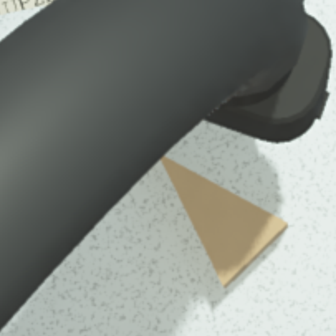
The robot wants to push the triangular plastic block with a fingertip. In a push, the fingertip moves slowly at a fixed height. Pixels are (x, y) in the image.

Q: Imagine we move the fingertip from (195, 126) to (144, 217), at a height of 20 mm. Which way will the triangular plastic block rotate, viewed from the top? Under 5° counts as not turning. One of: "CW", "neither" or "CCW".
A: CCW
